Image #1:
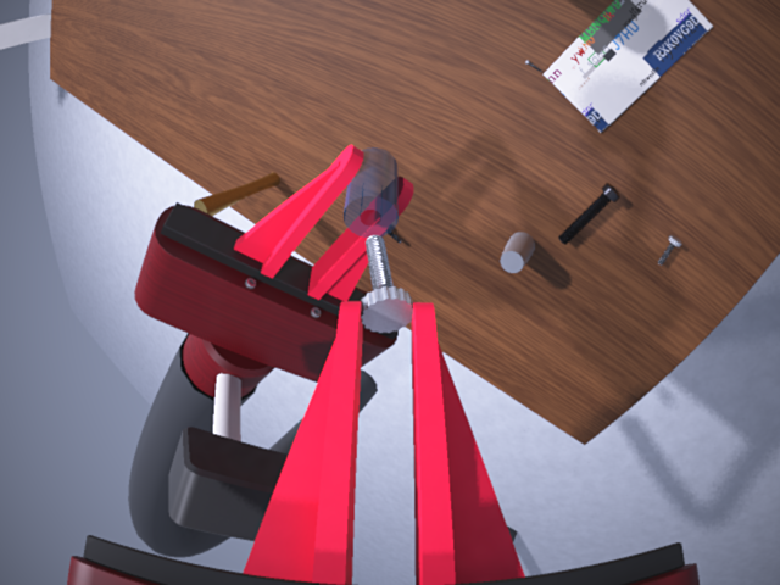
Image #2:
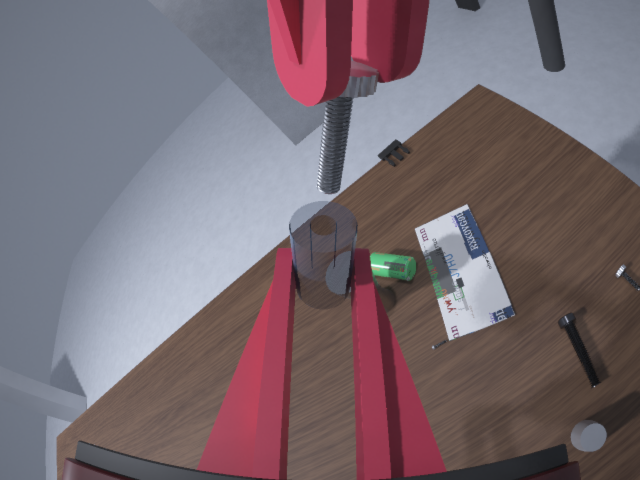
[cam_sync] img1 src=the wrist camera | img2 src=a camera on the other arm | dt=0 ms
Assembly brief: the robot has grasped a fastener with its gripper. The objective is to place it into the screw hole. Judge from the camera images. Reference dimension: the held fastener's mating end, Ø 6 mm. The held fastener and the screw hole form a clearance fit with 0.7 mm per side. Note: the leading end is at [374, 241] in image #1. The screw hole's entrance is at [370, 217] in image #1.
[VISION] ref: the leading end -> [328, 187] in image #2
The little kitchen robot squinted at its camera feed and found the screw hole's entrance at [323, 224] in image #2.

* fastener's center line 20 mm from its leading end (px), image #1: [383, 288]
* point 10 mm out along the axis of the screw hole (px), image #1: [369, 238]
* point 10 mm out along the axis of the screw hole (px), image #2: [323, 198]
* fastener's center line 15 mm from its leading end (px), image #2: [335, 132]
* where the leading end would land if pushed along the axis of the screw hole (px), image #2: [327, 221]
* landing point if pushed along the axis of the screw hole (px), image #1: [376, 217]

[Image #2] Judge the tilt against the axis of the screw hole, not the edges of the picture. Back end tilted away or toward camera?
away

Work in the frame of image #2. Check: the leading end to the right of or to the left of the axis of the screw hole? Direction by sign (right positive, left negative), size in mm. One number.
1

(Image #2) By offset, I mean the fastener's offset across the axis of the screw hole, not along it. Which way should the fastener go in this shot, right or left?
It should go left.

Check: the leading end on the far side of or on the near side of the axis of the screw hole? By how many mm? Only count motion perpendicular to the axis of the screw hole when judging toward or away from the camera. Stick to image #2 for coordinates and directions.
1 mm to the far side

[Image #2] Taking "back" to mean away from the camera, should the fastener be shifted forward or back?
forward
